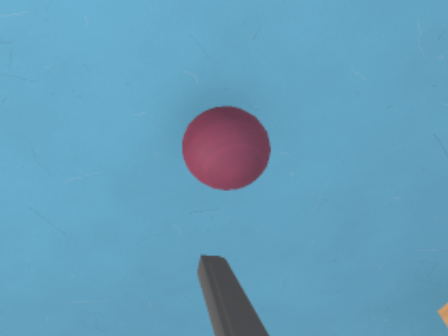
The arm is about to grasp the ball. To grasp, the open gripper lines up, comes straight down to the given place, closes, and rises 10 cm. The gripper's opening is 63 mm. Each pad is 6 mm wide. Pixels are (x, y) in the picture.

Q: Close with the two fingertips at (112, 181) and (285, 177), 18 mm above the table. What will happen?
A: A finger catches its edge, and pushes it aside.
